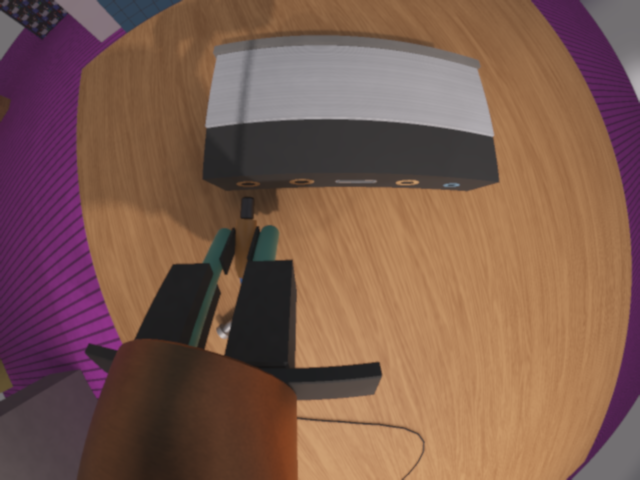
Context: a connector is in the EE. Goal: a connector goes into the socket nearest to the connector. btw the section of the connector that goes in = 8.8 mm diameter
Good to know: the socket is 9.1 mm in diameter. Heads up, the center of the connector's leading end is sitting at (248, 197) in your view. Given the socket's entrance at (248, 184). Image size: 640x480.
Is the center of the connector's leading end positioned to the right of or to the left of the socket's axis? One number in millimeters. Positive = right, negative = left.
0.1

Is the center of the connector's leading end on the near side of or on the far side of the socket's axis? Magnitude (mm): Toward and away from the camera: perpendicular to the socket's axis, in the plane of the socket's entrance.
Unclear from this view: probably between 6.0 mm to the near side and 8.0 mm to the far side. A closer look or another angle would help.

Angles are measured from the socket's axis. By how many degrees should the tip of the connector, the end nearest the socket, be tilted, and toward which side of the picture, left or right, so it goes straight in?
4° to the left

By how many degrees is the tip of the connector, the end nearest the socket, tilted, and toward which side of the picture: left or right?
4° to the right

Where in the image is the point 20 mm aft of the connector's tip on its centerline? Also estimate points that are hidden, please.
(246, 229)

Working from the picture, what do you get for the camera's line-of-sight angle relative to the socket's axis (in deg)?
78

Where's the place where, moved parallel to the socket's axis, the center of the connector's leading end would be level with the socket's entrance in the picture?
(248, 183)
